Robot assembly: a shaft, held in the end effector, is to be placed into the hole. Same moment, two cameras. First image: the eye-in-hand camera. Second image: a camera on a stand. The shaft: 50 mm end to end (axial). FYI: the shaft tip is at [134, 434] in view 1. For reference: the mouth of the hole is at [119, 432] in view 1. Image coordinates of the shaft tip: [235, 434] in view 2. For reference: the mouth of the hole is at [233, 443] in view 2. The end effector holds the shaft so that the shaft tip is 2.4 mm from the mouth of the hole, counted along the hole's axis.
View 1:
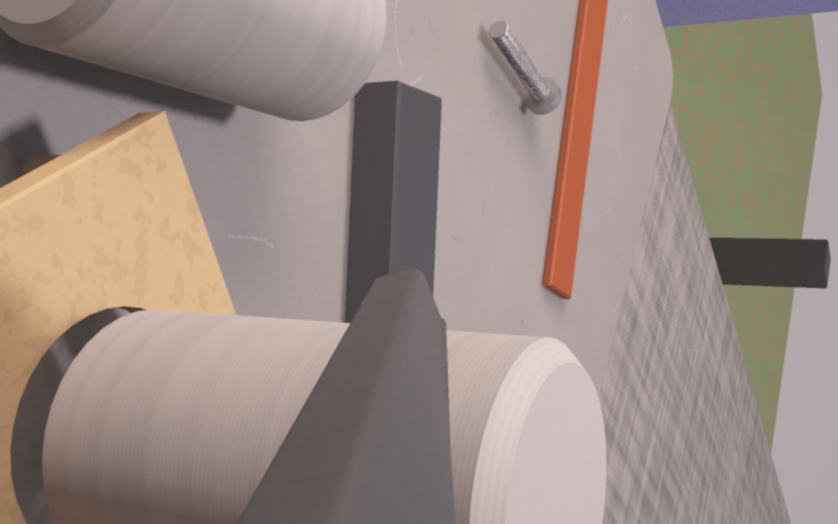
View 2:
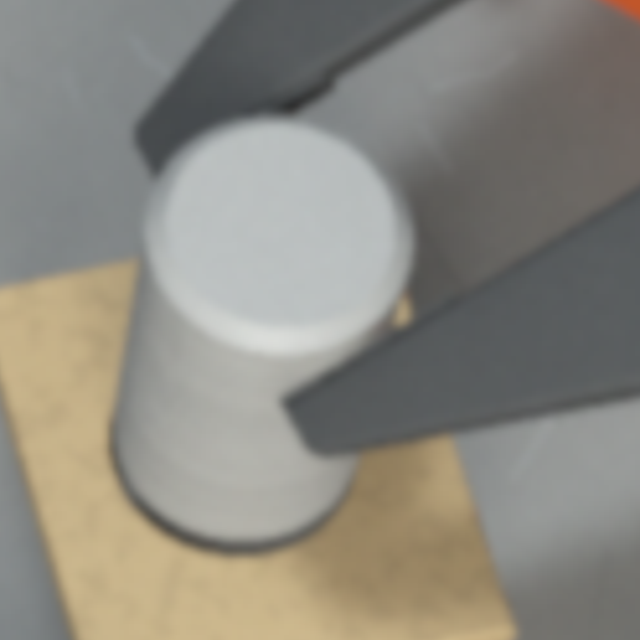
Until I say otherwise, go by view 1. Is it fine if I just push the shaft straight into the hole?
Yes. It's lined up and straight, so push it straight in.
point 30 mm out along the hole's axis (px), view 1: [339, 468]
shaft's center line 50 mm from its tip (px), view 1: [558, 502]
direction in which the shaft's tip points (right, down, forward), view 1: [-0.87, -0.03, 0.49]
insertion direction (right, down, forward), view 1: [-0.87, -0.03, 0.50]
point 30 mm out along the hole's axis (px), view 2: [262, 323]
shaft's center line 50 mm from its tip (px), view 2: [280, 226]
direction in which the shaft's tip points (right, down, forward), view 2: [-0.01, 0.40, 0.91]
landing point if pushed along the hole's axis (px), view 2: [233, 443]
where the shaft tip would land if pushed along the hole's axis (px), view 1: [119, 431]
